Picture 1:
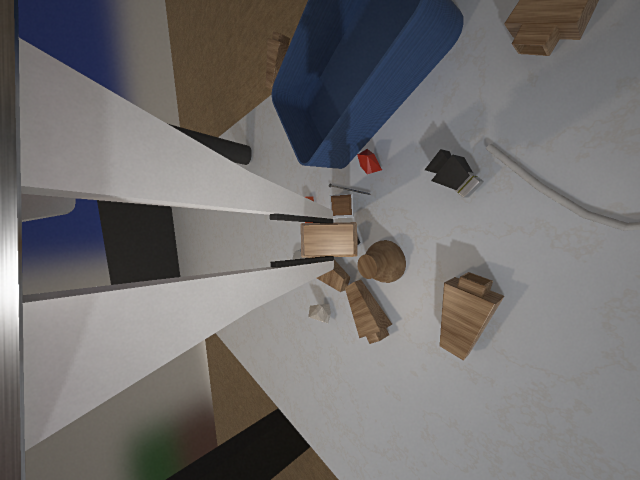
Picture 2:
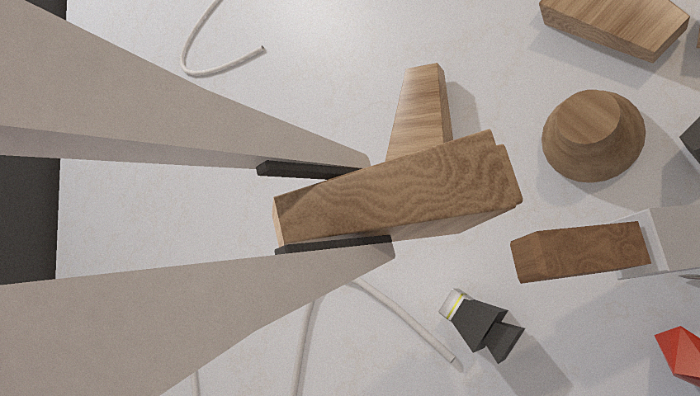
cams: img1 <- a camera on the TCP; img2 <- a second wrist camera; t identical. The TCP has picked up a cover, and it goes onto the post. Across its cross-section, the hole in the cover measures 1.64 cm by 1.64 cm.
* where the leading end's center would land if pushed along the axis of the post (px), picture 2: (523, 179)
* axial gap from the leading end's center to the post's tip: 9.7 mm
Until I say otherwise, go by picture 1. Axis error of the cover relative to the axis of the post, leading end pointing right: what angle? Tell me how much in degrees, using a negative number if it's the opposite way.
-3
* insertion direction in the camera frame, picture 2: [0.96, -0.07, 0.28]
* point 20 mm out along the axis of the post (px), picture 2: (471, 265)
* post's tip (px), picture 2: (523, 258)
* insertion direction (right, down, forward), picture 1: [0.09, -0.12, 0.99]
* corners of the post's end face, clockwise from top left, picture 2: (510, 246), (529, 238), (538, 272), (517, 277)
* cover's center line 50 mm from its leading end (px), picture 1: (328, 239)
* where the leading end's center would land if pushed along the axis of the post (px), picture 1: (329, 238)
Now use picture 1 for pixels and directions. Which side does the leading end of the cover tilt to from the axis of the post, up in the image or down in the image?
down
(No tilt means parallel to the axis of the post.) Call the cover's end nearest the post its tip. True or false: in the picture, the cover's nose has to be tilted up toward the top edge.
True
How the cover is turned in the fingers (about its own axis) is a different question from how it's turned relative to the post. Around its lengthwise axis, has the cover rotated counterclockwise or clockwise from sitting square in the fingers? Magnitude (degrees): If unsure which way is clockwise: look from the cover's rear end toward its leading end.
0°
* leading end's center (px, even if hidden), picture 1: (328, 239)
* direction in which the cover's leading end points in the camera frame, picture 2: [0.95, -0.20, 0.26]
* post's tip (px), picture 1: (341, 205)
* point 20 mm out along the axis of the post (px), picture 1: (341, 204)
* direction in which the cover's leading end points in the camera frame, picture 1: [0.04, 0.00, 1.00]
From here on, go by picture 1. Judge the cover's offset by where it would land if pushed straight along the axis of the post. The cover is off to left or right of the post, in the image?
Left
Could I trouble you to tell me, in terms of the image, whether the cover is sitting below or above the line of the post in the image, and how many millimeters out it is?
Below, 25.3 mm
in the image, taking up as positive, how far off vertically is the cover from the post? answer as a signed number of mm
-25.3 mm
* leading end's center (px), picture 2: (498, 181)
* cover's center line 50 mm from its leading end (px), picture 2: (353, 212)
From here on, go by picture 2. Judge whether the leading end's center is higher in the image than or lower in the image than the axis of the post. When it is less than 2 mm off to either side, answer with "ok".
higher
